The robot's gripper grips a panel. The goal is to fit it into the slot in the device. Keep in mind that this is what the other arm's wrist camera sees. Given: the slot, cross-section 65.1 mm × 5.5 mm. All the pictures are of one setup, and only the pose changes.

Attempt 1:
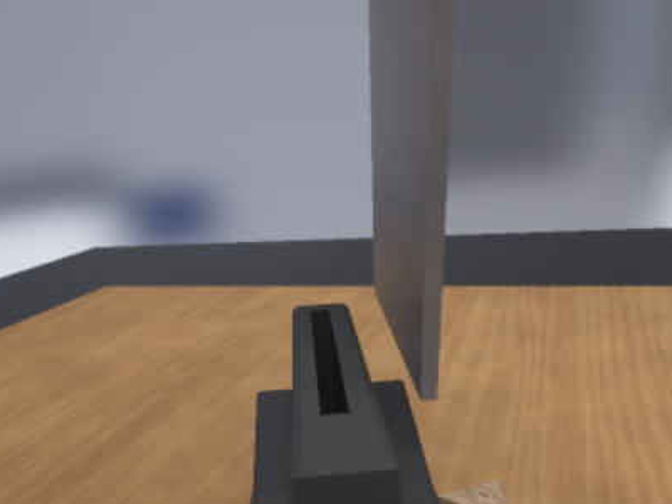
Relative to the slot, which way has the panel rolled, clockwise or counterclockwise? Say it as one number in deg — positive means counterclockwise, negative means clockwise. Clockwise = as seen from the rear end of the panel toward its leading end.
0
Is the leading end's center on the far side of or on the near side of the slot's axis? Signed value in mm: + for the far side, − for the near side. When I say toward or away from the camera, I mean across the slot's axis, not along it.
+2.6
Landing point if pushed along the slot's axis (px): x=399, y=343

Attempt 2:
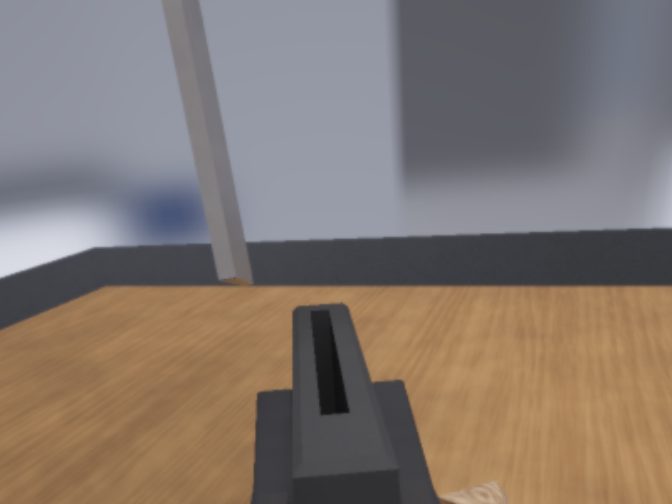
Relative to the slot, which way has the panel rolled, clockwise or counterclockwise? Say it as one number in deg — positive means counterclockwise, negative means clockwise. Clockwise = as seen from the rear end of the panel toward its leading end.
+3
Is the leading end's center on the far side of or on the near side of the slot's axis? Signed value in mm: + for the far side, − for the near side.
+10.6
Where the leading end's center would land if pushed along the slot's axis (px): x=248, y=342

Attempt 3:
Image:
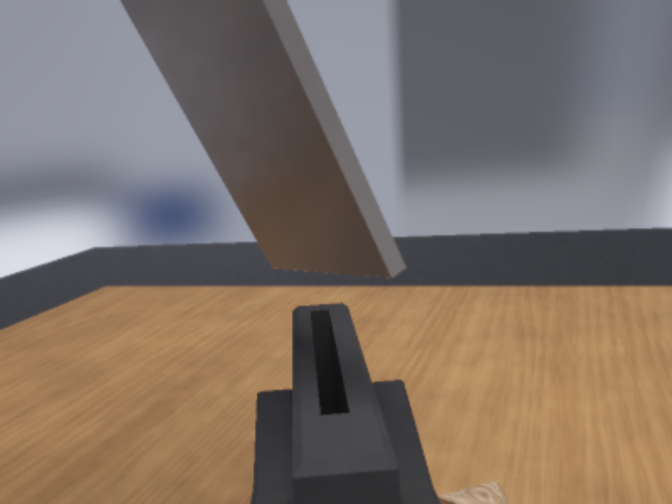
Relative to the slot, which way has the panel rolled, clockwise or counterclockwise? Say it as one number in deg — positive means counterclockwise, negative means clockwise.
+23
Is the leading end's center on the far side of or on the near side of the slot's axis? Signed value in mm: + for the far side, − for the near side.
-2.4
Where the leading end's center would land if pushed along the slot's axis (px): x=329, y=354

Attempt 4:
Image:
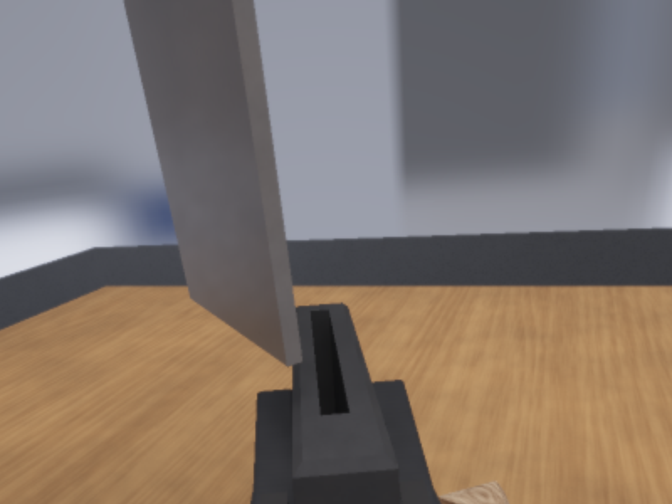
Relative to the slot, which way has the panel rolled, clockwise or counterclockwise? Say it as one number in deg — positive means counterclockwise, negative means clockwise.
+26
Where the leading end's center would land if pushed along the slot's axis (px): x=240, y=358

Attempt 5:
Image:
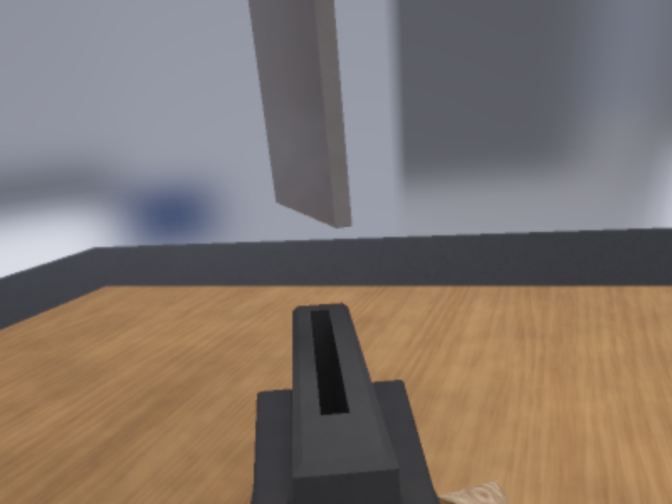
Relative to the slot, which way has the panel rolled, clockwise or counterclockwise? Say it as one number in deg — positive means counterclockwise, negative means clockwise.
+12
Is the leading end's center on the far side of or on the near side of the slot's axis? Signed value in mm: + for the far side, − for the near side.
+12.2
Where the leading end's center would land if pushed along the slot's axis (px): x=315, y=334

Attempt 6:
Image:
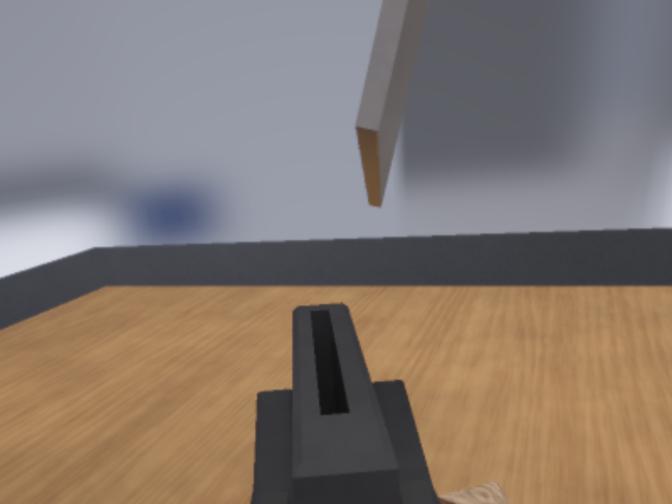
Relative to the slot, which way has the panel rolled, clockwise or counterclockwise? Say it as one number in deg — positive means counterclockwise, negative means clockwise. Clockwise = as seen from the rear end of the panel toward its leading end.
-11
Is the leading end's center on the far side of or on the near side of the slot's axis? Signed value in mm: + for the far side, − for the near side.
-8.7
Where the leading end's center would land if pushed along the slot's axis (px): x=376, y=362
